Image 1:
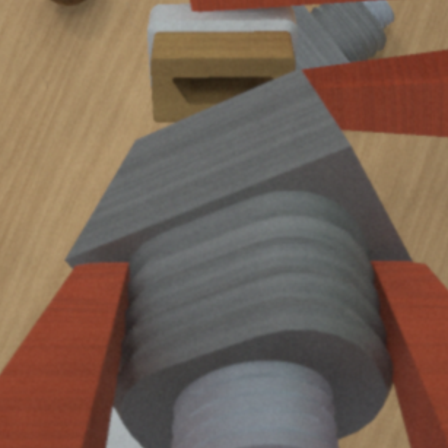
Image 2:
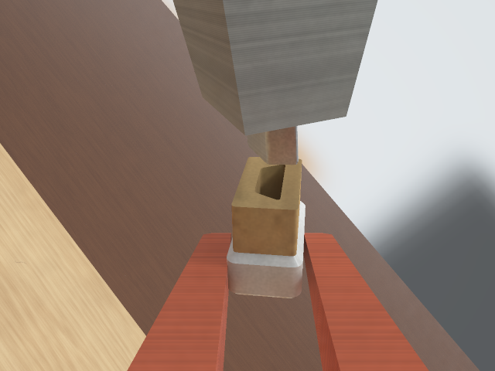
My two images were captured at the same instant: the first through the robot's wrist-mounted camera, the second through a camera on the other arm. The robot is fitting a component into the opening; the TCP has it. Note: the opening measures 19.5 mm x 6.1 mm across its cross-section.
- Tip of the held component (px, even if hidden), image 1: [241, 113]
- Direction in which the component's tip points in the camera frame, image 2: [0.07, 0.90, 0.42]
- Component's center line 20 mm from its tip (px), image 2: [263, 62]

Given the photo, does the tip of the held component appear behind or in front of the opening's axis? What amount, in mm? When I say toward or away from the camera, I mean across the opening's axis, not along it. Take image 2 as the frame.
3.3 mm in front

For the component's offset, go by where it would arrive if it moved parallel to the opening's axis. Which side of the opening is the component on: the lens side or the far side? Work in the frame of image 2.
the lens side

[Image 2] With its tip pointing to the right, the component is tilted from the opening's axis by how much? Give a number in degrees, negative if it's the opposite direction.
+4

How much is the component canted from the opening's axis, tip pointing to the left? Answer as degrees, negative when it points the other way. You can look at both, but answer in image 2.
-4

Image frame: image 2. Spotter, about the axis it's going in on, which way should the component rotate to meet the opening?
Clockwise

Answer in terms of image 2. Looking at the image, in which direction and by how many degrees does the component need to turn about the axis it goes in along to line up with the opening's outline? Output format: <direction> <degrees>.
clockwise 27
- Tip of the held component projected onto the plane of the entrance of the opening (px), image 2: [268, 186]
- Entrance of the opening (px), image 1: [222, 90]
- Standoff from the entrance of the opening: 8.5 mm
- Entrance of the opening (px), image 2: [270, 180]
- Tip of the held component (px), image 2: [269, 152]
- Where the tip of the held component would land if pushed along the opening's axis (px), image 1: [240, 90]
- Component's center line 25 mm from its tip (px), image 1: [244, 200]
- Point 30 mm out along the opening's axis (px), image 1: [223, 180]
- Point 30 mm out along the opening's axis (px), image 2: [271, 51]
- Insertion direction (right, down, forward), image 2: [0.01, 0.90, 0.43]

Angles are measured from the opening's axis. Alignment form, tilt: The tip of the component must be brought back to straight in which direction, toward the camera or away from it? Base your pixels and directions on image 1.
The tip must be brought back 4° away from the camera.

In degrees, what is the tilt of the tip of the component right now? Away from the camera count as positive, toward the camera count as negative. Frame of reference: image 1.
-4°

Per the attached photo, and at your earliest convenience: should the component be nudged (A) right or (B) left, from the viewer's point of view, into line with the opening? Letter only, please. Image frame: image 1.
B

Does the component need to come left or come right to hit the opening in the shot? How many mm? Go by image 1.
Left, 3.3 mm

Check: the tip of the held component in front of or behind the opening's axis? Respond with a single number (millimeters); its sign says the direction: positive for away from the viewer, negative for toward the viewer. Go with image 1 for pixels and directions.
+0.1
